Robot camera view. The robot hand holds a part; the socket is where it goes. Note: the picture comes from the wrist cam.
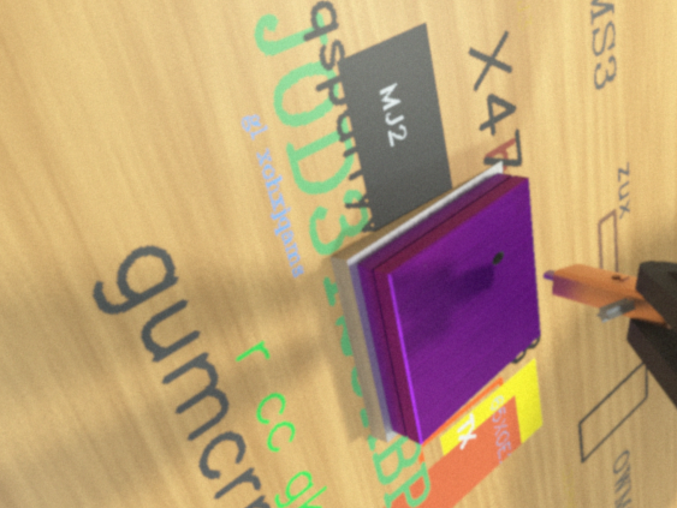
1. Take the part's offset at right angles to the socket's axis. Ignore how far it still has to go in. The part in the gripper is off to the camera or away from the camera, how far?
Away from the camera, 4 mm.

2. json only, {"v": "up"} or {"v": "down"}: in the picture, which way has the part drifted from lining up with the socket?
{"v": "down"}

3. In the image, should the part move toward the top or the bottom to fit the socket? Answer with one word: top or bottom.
top

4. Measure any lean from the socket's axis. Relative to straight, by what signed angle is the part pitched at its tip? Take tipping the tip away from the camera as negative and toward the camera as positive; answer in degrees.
-4°

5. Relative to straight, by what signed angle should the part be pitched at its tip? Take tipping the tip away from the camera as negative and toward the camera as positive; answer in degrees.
+4°

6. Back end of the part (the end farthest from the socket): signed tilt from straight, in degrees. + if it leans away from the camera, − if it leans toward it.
-4°
